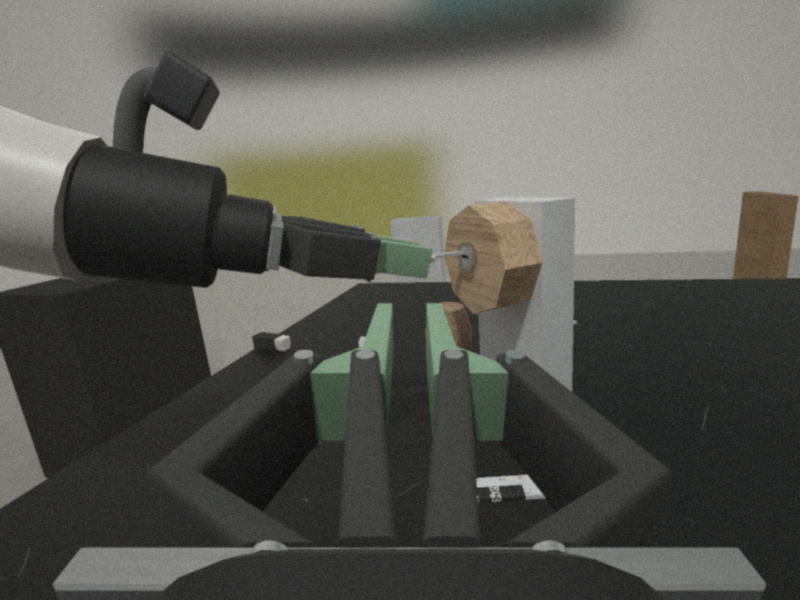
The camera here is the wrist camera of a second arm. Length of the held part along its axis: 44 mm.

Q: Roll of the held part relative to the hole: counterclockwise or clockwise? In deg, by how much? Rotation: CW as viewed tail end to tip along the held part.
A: Hard to tell from this view: probably between 26° clockwise and 12° counterclockwise. I'd look again from closer, or from another side.
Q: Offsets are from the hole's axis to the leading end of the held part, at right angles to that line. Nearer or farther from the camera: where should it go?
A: nearer
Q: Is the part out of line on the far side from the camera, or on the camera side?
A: On the far side from the camera, 2.1 mm.
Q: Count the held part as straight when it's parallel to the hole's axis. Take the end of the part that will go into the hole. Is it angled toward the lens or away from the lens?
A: Toward the lens
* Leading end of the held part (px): (462, 252)
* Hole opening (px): (465, 256)
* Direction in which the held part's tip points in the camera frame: [0.94, -0.16, 0.30]
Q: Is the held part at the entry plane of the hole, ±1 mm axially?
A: Yes
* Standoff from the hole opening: 0.3 mm
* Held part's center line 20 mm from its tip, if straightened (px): (437, 256)
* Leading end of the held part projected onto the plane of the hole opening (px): (462, 252)
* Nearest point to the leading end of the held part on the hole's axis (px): (464, 256)
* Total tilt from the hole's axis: 6°
